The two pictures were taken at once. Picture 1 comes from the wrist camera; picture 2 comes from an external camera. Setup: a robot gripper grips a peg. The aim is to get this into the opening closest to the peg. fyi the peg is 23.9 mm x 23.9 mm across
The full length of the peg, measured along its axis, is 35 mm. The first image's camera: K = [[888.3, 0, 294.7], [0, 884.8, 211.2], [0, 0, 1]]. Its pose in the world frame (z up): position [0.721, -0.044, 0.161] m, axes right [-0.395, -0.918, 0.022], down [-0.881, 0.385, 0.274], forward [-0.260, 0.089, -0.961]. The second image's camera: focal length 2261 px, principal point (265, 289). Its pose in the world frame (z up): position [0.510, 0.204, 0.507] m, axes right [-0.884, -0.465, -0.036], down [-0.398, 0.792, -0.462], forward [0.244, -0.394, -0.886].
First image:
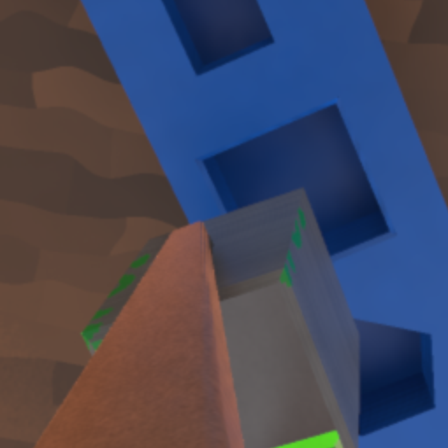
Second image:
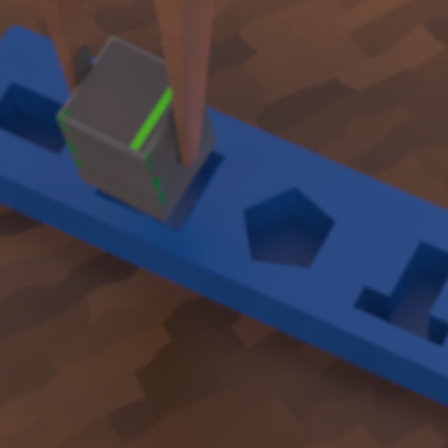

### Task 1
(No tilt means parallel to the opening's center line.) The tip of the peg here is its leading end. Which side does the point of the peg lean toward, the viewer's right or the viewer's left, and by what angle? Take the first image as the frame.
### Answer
The viewer's right, 5°
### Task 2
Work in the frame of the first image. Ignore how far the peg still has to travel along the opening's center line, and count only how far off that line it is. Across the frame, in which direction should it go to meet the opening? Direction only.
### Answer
right
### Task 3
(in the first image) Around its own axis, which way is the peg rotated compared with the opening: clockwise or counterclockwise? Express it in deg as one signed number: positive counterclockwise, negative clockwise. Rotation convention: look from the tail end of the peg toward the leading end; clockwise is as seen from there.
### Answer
-3
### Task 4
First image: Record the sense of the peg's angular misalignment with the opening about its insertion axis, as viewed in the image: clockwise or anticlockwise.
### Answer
clockwise
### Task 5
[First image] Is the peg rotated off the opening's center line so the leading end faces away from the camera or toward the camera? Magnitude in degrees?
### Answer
Toward, 1°
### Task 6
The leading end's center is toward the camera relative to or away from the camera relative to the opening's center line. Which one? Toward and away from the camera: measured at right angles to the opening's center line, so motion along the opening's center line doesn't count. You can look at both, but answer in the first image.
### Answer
Away
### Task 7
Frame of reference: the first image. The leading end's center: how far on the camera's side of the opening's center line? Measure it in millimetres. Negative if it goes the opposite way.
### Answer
-7.4
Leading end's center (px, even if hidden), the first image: (255, 284)
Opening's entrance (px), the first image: (297, 197)
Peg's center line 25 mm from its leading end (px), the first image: (232, 360)
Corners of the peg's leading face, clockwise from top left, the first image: (159, 241), (299, 194), (350, 327), (214, 369)
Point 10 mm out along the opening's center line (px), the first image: (299, 214)
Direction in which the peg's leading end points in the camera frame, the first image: [0.07, -0.29, 0.95]
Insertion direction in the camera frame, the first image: [-0.02, -0.27, 0.96]
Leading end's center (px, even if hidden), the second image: (149, 163)
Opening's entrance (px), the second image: (159, 172)
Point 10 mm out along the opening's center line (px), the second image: (156, 152)
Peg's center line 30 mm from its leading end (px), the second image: (130, 104)
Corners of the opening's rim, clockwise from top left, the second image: (140, 117), (224, 154), (178, 229), (93, 191)
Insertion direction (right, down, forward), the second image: [0.04, 0.46, 0.89]
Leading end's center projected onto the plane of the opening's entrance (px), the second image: (156, 207)
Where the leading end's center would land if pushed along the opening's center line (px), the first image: (258, 240)
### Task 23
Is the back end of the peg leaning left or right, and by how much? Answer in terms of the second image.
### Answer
Left, 4°
